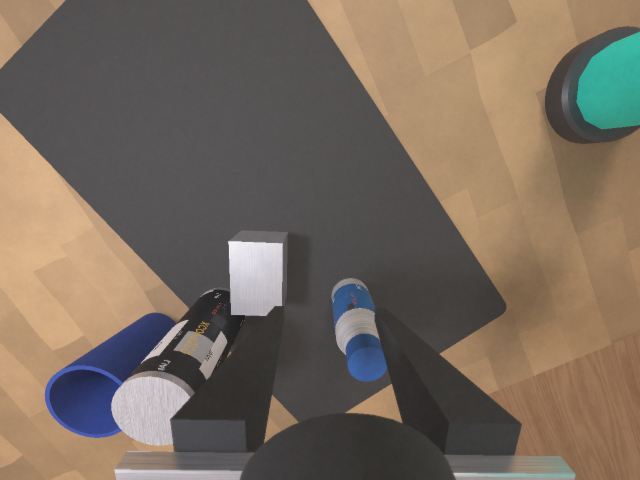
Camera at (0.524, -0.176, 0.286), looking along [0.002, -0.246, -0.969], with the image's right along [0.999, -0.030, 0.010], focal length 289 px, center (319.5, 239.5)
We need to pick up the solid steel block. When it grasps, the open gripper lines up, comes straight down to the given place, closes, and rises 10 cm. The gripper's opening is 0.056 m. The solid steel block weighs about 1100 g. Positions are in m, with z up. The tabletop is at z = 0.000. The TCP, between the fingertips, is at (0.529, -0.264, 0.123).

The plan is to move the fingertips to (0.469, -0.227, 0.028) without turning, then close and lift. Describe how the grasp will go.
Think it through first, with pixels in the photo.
Open fingertips: (226, 225) and (288, 226)
Their height above the table: 0.028 m
Way in: clear.
Between the pads: nothing. They close 0.006 m to the side of it.
Answer: The fingers miss it, and close on air.

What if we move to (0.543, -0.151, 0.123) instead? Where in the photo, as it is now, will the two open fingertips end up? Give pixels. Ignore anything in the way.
(297, 115) and (404, 118)

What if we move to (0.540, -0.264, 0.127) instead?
(302, 314) and (394, 316)
